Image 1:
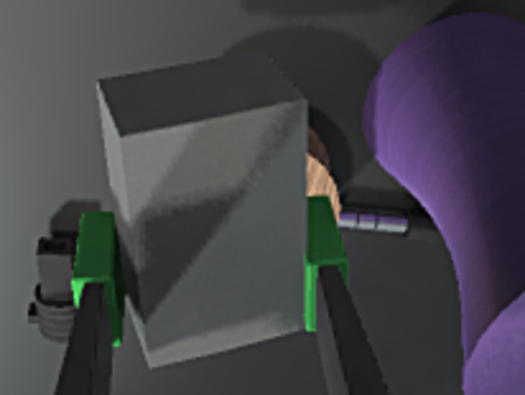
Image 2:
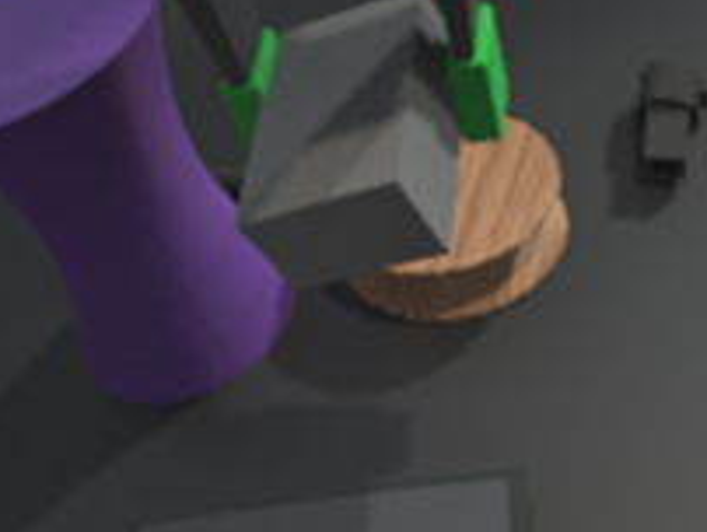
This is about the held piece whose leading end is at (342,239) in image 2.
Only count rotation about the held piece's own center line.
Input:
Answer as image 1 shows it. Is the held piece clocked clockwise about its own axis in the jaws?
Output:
No
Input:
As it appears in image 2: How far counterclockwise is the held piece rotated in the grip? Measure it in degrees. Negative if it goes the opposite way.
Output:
+14
